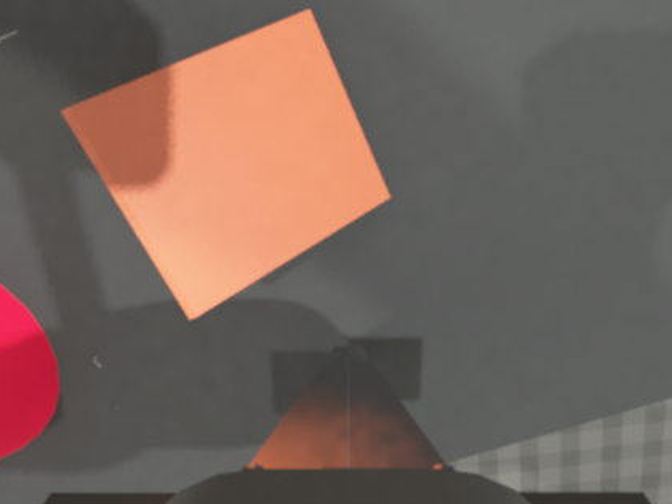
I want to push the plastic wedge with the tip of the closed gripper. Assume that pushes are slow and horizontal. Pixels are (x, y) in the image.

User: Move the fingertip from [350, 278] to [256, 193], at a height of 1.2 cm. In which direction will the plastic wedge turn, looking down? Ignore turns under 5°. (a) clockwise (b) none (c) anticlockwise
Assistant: b
